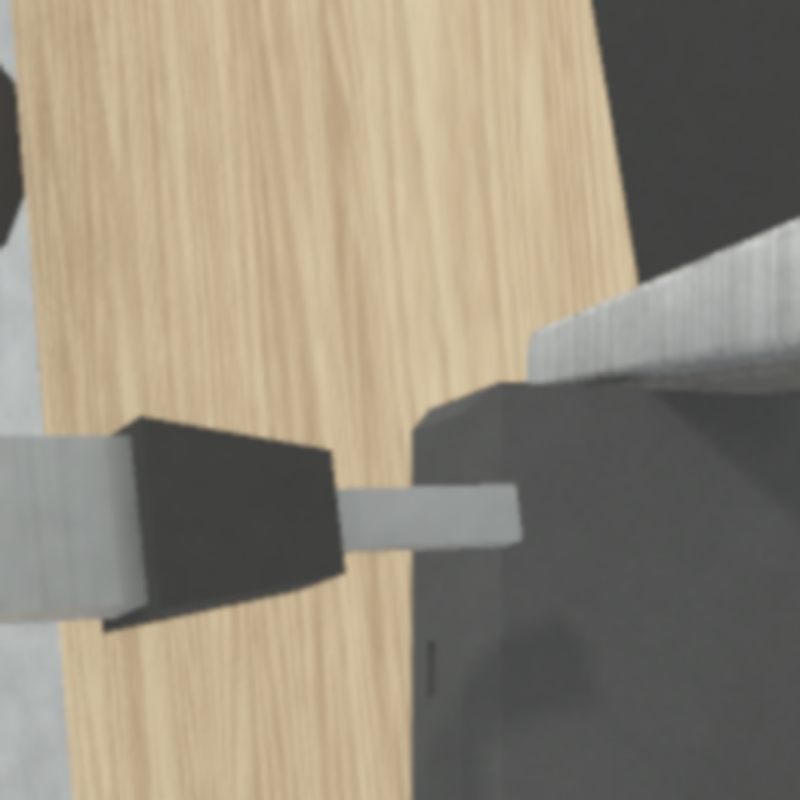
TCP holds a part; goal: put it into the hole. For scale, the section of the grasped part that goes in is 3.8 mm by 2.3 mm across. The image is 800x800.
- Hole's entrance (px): (430, 669)
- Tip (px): (511, 515)
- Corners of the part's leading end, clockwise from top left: (499, 491), (516, 484), (522, 540), (506, 546)
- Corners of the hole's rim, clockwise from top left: (425, 642), (435, 642), (435, 696), (425, 695)
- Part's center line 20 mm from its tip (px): (233, 524)
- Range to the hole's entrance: 15.6 cm
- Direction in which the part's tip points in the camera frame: [0.83, -0.06, 0.55]

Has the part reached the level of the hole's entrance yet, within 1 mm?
Yes
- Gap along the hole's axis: 0.5 mm
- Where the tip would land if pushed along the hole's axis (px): (518, 515)

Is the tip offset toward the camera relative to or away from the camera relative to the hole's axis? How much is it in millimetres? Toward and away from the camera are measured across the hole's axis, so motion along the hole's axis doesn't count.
20.6 mm toward

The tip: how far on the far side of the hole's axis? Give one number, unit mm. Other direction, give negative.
-20.6

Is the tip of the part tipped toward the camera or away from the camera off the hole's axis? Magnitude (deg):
11° away

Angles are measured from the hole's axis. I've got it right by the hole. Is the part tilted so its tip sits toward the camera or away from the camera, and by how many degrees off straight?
Tip away from the camera, 11°

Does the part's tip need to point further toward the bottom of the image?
Yes
